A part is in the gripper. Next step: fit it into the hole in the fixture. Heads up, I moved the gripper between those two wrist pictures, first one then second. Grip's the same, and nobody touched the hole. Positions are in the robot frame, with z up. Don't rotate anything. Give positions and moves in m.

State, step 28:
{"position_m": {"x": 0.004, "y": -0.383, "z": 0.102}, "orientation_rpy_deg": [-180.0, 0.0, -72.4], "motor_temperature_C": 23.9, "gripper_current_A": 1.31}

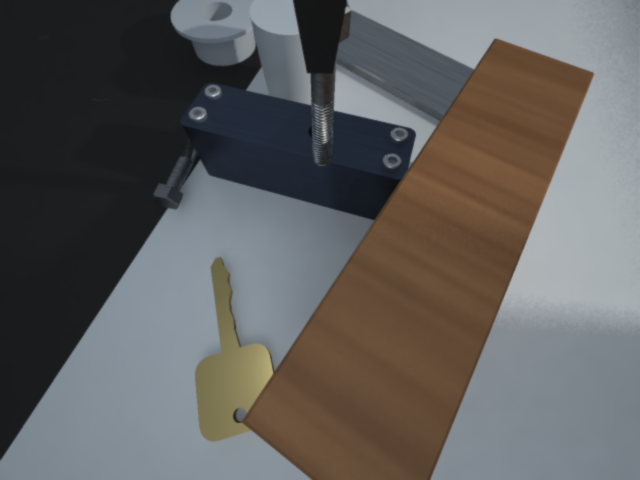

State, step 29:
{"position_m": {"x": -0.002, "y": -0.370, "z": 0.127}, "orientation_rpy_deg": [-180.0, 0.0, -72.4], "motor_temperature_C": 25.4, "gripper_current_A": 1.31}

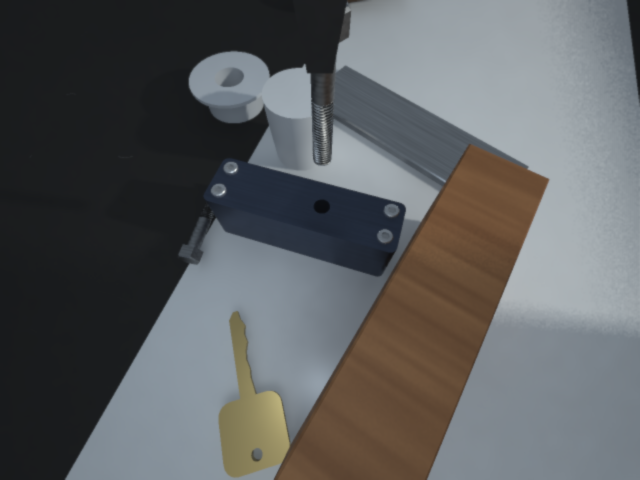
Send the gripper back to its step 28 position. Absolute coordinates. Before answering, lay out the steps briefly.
Now at {"x": -0.002, "y": -0.370, "z": 0.127}
Move by {"x": 0.006, "y": -0.013, "z": -0.025}
x: -0.002 + 0.006 = 0.004
y: -0.370 - 0.013 = -0.383
z: 0.127 - 0.025 = 0.102
Final answer: {"x": 0.004, "y": -0.383, "z": 0.102}
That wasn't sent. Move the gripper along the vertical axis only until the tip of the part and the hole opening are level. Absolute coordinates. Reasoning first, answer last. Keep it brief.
Now at {"x": -0.002, "y": -0.370, "z": 0.127}
Move by {"x": 0.000, "y": 0.000, "z": -0.028}
x: -0.002 + 0.000 = -0.002
y: -0.370 + 0.000 = -0.370
z: 0.127 - 0.028 = 0.099
Final answer: {"x": -0.002, "y": -0.370, "z": 0.099}
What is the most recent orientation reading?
[-180.0, 0.0, -72.4]
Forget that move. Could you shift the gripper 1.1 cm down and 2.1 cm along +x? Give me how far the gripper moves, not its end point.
{"x": 0.021, "y": 0.000, "z": -0.011}
